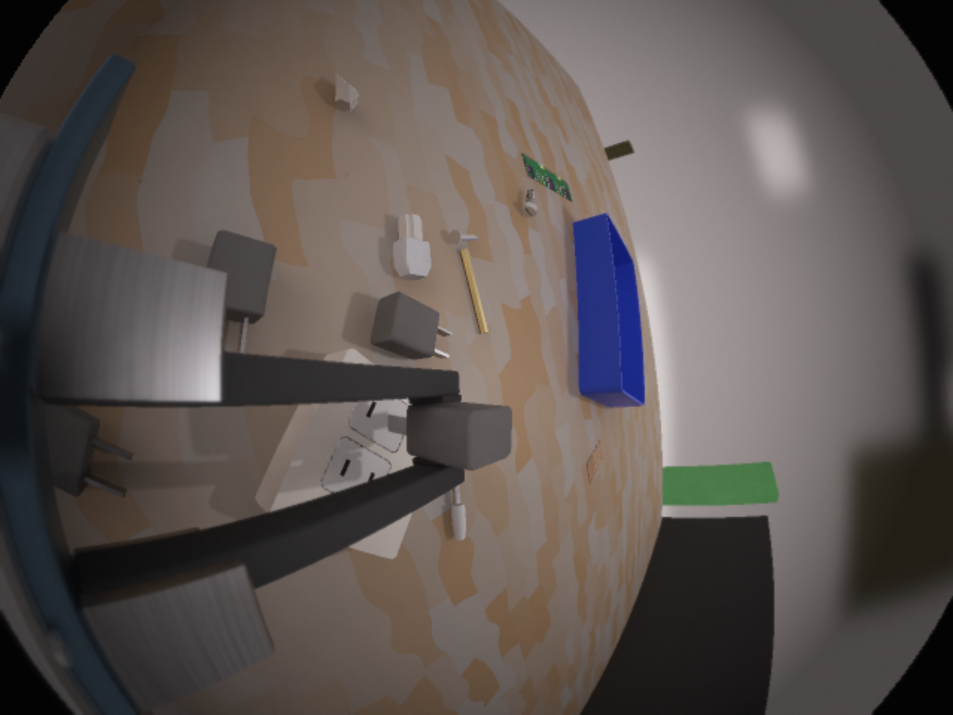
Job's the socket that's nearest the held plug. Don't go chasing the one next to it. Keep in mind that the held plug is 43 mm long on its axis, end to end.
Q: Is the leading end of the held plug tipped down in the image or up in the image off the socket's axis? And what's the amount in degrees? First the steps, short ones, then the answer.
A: Leading end at (401,421)
30 mm back along its center line: (461,431)
If it were straight, that would be at (458,424)
The difference has a component of 7.8 px down in the image
At about 3.01 px/mm, that's 7.8 / 3.01 = 2.6 mm
Its rear end leans asin(2.6 / 30) = 5° that way, so its leading end points up in the image
Answer: 5° up
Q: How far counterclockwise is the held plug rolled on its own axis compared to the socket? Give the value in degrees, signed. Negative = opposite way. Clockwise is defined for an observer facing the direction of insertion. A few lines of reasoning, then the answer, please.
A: Across its leading end, its midline runs from (401,429) to (401,413)
Matched to the socket, that would run from (397,428) to (404,414)
So it's rolled about 33° counterclockwise
Answer: 33
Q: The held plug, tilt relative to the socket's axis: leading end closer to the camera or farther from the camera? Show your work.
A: Leading end at (401,421)
30 mm back along its center line: (461,431)
If it were straight, that would be at (458,424)
The difference has a component of 3.9 px farther from the camera
At about 2.02 px/mm, that's 3.9 / 2.02 = 1.9 mm
Its rear end leans asin(1.9 / 30) = 4° that way, so its leading end points closer to the camera
Answer: closer
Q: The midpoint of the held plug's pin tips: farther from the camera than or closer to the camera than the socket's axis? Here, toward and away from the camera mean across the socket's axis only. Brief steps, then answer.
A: Leading end at (401,421), socket at (382,417)
Gap along the axis ≈ 8.2 mm
Pushed straight in, it lands at (388,420)
Its miss has a component of 6.1 px farther from the camera
Scale that way ≈ 1.99 px/mm
Offset = 6.1 / 1.99 = 3.1 mm
Answer: farther
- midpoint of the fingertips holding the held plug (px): (446,427)
